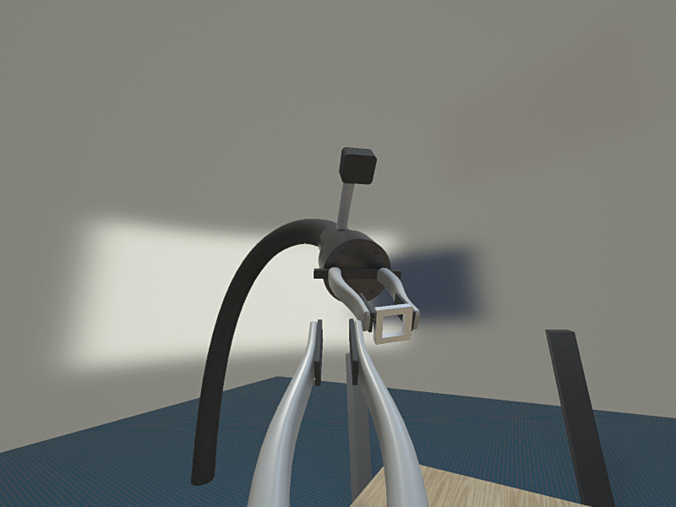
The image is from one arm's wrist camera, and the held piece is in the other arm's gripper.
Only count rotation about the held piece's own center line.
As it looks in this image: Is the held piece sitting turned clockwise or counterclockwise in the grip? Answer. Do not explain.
Counterclockwise

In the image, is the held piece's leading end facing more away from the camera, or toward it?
Toward

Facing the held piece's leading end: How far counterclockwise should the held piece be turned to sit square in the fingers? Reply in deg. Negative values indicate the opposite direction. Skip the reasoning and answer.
-5
